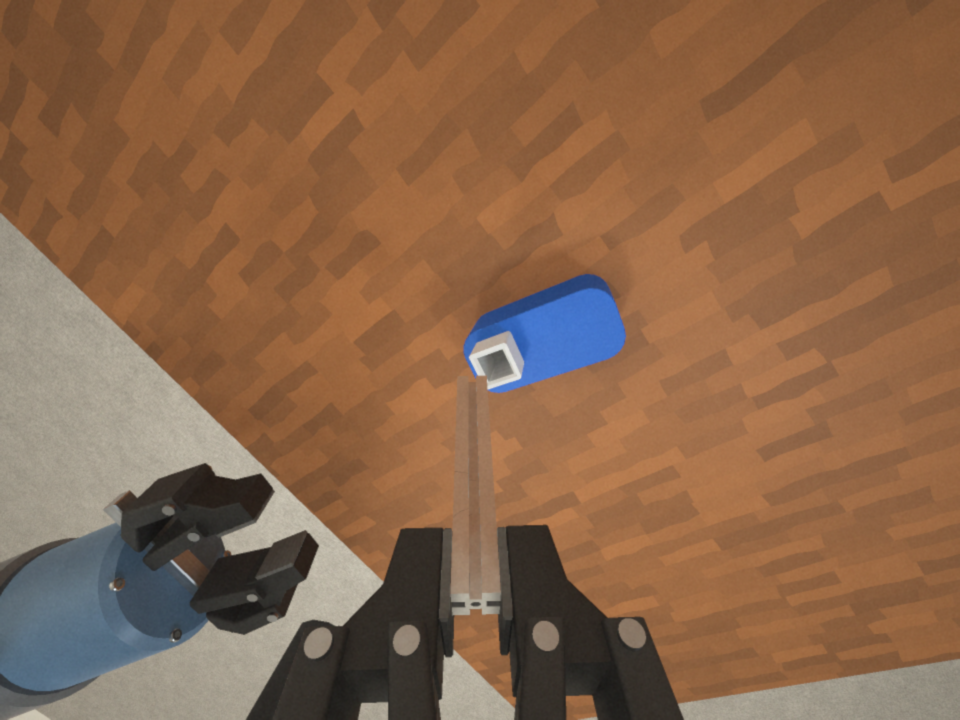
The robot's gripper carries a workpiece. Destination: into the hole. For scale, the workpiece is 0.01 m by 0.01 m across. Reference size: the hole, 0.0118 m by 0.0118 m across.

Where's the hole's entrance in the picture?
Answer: [495, 367]
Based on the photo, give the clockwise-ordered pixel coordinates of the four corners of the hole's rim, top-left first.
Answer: [476, 359], [502, 350], [513, 374], [488, 383]
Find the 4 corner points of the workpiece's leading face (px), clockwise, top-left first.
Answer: [457, 376], [486, 375], [486, 397], [458, 398]
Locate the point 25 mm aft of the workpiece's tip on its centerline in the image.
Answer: [473, 441]
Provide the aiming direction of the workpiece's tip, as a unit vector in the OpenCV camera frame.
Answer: [-0.03, -0.59, 0.81]
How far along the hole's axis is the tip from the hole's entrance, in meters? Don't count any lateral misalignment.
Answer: 0.0274 m
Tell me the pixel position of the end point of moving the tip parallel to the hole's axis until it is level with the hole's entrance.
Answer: [486, 355]
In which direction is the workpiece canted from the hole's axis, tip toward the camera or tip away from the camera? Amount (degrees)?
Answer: 7° toward
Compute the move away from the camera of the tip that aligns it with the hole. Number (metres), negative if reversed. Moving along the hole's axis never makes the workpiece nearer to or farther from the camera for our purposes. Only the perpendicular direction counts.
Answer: 0.0034
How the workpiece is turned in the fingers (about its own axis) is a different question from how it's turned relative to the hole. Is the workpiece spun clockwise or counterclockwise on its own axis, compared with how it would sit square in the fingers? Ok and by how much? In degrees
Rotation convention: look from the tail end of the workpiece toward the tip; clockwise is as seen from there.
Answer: 0°
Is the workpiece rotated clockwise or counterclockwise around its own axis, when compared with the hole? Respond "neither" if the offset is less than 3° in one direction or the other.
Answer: Clockwise
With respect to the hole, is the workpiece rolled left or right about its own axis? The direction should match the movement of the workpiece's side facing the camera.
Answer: Right
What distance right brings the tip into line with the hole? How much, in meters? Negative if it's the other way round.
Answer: 0.0052
